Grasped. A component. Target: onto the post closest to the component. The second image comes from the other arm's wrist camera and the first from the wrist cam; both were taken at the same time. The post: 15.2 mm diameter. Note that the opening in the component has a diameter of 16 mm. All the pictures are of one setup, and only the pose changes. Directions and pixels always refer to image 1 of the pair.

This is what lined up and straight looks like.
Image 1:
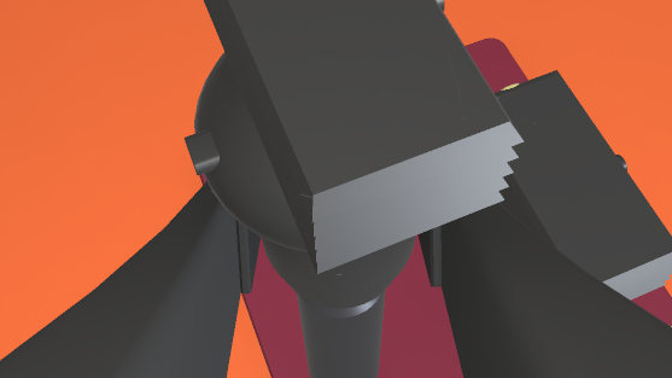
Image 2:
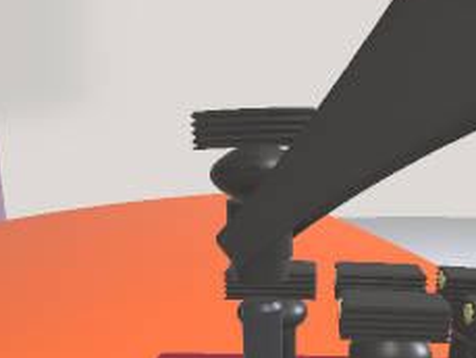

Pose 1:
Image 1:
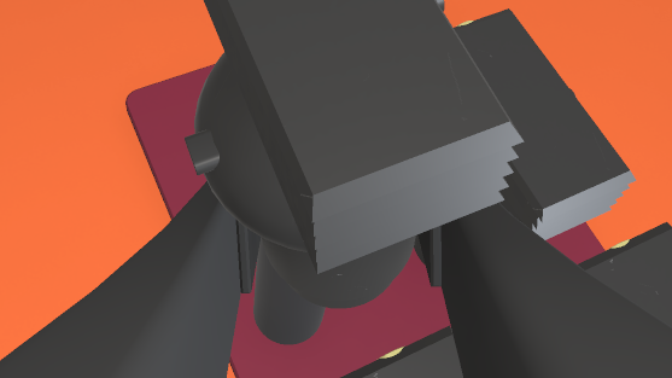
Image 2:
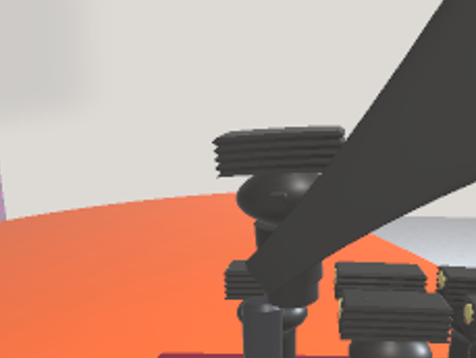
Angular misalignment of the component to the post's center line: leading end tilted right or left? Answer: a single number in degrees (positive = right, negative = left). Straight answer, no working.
7
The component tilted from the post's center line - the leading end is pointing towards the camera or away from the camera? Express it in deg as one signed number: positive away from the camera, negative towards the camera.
2
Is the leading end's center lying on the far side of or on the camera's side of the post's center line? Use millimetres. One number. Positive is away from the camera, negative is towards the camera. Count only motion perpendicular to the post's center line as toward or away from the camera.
-9.0
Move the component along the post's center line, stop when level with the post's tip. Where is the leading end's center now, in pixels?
(338, 251)
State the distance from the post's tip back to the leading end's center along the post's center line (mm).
1.3

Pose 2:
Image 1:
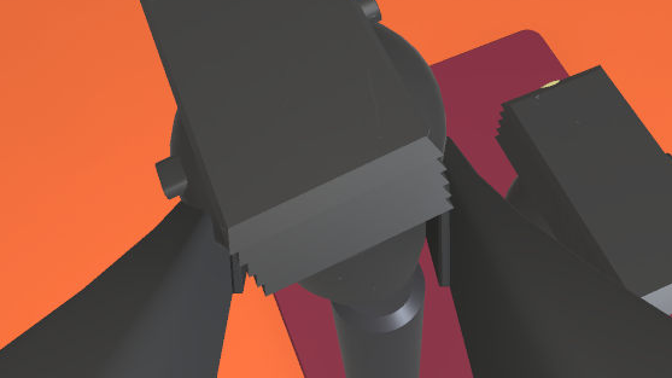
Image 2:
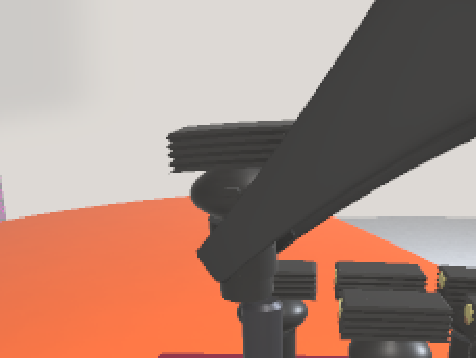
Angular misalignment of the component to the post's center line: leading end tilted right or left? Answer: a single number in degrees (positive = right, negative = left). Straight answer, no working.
7
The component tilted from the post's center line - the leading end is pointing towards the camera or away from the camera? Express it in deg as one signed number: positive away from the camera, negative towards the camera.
1
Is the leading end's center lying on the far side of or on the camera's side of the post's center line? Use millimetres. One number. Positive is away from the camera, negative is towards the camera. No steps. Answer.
4.6
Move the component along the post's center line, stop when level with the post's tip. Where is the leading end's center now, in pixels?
(360, 253)
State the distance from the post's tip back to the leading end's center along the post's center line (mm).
3.5
